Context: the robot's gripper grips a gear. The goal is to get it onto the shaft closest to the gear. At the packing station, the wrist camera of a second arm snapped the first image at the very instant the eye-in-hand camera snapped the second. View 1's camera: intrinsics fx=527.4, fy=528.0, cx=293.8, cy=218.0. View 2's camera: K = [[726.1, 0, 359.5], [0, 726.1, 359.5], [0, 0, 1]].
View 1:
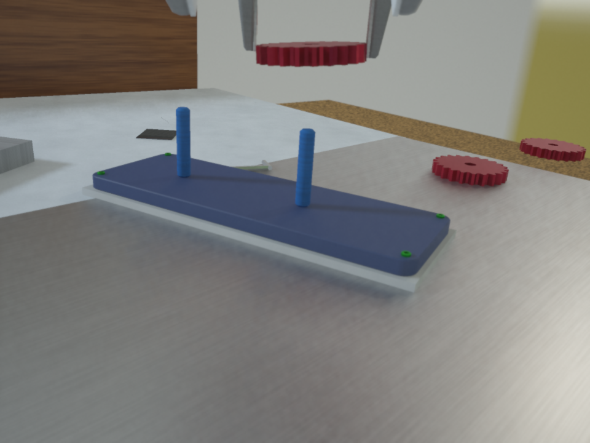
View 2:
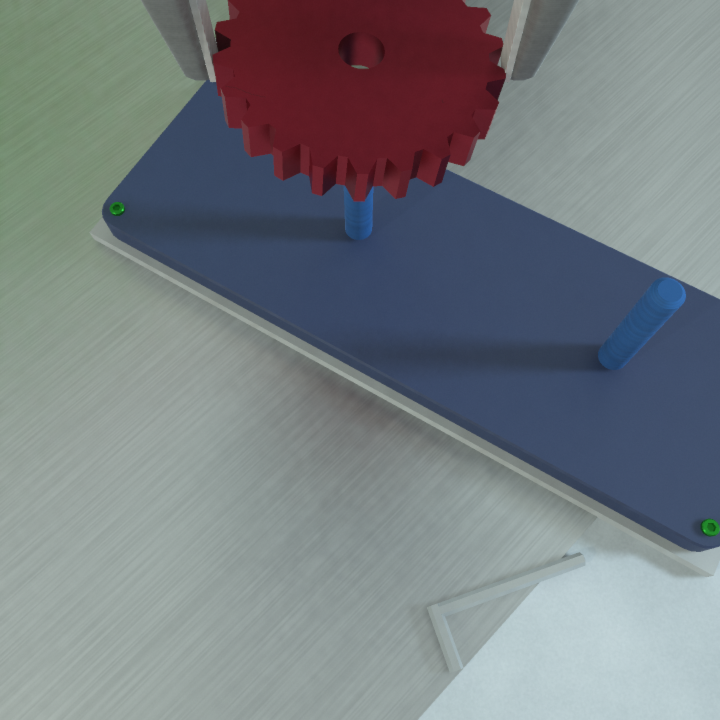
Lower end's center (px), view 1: (311, 61)
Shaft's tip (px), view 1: (307, 129)
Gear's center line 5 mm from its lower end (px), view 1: (311, 51)
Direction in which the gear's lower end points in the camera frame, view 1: [0.02, 0.93, 0.36]
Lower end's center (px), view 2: (358, 82)
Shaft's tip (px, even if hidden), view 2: (358, 141)
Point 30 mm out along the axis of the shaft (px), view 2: (358, 43)
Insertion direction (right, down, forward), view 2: [0.00, 0.37, 0.93]
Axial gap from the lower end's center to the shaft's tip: 30.7 mm
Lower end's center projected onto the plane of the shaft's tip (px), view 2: (358, 178)
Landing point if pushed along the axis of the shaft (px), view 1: (306, 124)

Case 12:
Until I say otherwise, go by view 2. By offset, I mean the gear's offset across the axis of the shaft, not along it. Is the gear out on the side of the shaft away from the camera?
No

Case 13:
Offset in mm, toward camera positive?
10.6 mm

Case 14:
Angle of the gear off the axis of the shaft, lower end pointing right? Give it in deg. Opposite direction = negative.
-4
